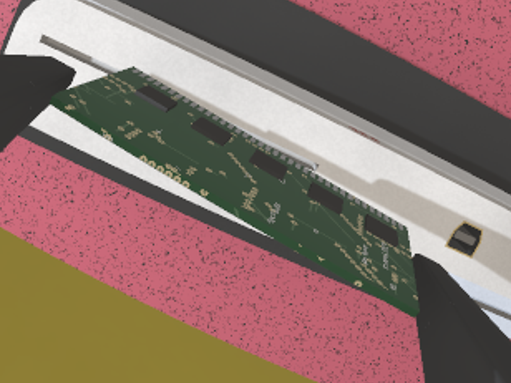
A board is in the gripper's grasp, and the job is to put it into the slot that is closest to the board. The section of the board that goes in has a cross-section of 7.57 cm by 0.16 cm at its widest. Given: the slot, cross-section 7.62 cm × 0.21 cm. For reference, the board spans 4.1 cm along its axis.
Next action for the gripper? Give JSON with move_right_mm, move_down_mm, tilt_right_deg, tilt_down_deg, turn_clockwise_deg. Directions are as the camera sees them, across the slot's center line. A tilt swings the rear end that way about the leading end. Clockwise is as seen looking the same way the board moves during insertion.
{"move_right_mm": -21.8, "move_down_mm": -10.6, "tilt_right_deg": 11, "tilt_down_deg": -3, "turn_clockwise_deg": -3}
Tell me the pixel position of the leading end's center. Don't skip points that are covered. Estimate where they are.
[268, 149]
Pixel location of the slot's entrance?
[177, 102]
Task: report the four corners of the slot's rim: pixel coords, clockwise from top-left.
[46, 35], [314, 162], [311, 170], [43, 43]
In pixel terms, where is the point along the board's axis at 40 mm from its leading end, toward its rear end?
[232, 206]
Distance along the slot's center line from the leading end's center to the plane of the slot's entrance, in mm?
Unclear when looking along the axis: probably 1 to 17 mm. A side view would settle it.
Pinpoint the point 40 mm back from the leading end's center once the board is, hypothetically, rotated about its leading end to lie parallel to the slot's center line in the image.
[277, 196]
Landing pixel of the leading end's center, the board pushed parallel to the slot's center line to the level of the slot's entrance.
[267, 143]
